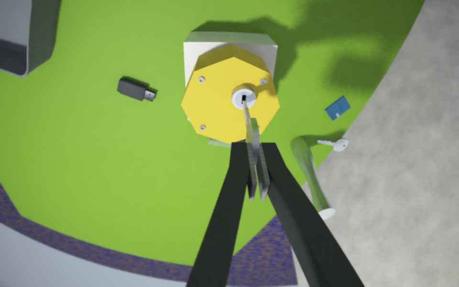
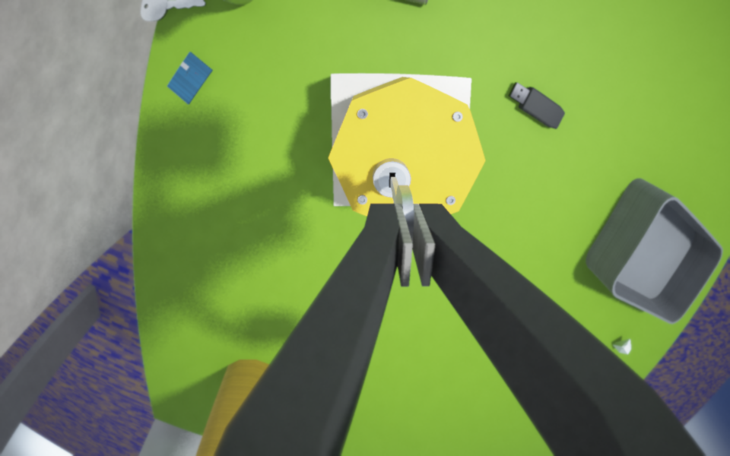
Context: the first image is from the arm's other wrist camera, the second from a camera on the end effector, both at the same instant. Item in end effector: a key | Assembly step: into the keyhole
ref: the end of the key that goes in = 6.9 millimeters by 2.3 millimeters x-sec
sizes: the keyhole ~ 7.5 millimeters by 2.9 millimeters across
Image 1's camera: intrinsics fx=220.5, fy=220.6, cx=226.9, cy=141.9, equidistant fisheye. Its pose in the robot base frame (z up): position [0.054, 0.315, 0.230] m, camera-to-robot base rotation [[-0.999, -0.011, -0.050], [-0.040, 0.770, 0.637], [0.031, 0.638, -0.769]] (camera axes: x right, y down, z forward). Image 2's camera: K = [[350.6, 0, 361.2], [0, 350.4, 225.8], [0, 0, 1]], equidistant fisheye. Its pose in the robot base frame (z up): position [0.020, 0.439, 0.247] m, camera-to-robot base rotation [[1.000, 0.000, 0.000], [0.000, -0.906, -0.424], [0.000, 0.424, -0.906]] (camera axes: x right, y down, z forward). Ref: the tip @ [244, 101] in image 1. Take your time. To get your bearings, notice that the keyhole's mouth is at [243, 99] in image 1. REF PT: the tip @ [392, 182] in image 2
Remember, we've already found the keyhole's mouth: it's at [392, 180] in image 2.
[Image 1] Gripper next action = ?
It's lined up and straight, so guide it straight in.

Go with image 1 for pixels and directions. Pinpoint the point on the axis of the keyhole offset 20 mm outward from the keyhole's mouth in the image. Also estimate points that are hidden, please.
[246, 114]

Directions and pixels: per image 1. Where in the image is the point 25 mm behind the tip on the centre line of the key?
[248, 121]

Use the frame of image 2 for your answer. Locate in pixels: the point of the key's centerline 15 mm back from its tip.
[395, 193]

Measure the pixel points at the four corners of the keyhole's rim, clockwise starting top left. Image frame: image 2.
[389, 172], [395, 172], [395, 187], [388, 187]

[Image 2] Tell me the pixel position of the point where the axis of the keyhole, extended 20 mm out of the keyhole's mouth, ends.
[396, 194]

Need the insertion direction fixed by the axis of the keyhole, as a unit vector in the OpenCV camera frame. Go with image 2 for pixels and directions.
[0.00, -0.42, 0.91]

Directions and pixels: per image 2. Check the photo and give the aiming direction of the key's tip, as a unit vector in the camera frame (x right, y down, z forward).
[0.00, -0.43, 0.90]

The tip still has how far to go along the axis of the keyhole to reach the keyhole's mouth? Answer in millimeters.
3.4 mm

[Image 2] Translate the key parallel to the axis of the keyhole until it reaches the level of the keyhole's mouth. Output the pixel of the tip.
[392, 180]

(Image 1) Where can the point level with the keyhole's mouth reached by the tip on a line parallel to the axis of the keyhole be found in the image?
[243, 99]
